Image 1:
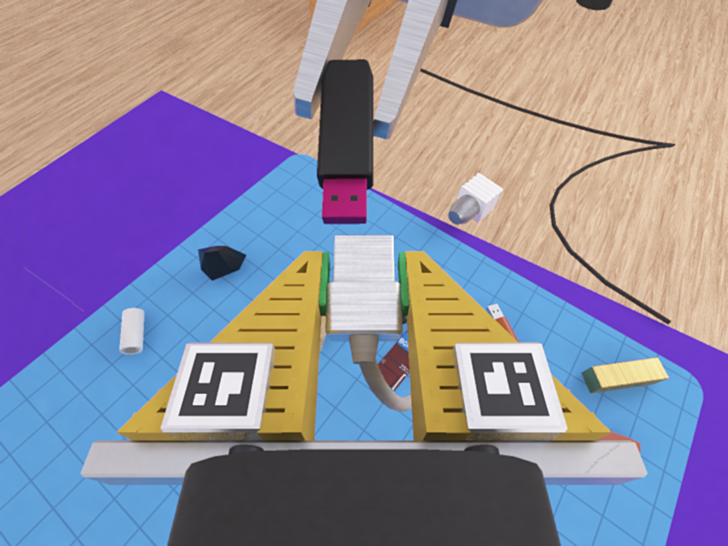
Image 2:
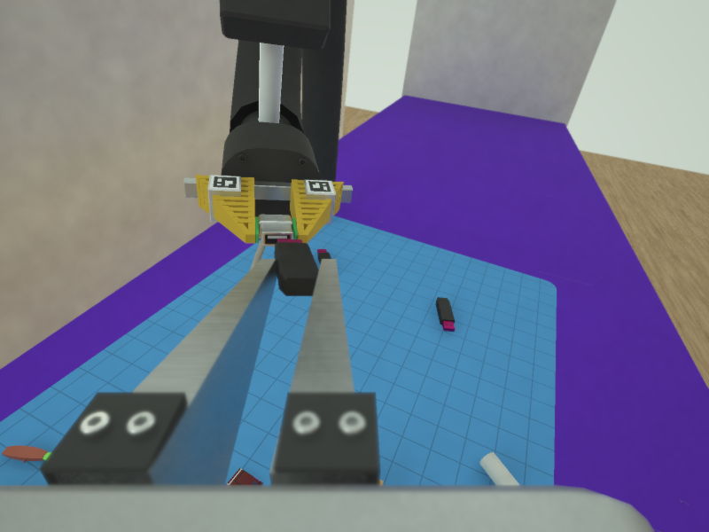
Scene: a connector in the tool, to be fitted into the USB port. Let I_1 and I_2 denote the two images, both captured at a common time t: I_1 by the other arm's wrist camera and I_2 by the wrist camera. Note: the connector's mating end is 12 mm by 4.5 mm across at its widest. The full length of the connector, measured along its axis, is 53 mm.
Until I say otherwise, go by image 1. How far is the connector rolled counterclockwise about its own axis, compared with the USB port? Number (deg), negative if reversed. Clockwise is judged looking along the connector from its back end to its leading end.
-2
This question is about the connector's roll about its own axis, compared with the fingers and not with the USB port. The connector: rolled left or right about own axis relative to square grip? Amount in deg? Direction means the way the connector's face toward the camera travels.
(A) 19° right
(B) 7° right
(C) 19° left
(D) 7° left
D
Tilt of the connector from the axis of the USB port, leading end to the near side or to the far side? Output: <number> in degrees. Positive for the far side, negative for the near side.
3
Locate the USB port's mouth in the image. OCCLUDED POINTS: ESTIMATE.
[363, 240]
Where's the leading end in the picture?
[344, 220]
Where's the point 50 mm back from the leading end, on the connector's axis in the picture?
[348, 77]
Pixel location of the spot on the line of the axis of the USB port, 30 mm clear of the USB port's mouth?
[363, 149]
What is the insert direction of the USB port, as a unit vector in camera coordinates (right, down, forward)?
[0.00, 0.93, -0.36]
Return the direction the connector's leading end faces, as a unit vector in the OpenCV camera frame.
[-0.01, 0.95, -0.32]
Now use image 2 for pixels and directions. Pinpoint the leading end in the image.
[289, 243]
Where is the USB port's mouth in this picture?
[277, 239]
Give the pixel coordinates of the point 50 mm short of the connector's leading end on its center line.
[300, 283]
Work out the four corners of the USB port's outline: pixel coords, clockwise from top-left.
[264, 234], [290, 234], [289, 244], [264, 244]
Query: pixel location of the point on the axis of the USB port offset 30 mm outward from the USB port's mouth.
[282, 263]
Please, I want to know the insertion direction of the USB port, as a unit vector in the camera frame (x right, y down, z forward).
[-0.24, -0.40, 0.88]
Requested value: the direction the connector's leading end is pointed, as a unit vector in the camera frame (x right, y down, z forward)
[-0.23, -0.36, 0.90]
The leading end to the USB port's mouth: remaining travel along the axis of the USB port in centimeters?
0.60 cm
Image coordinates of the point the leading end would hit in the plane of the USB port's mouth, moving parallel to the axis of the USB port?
[288, 239]
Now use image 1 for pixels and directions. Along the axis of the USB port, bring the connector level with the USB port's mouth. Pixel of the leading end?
[343, 240]
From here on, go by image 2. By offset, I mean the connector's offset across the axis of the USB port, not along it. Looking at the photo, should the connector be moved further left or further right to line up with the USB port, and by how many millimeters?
Further left, 5.3 mm
